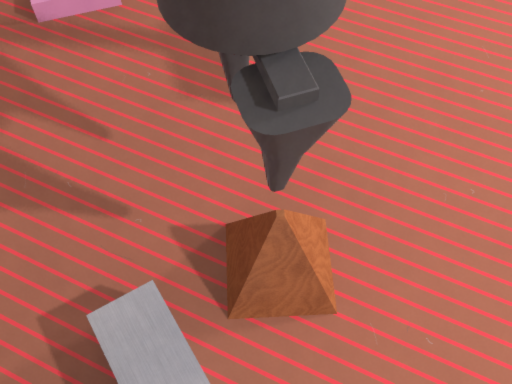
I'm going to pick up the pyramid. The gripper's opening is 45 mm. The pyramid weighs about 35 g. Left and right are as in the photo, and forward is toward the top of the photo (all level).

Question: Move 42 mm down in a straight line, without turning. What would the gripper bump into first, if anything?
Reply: The pyramid
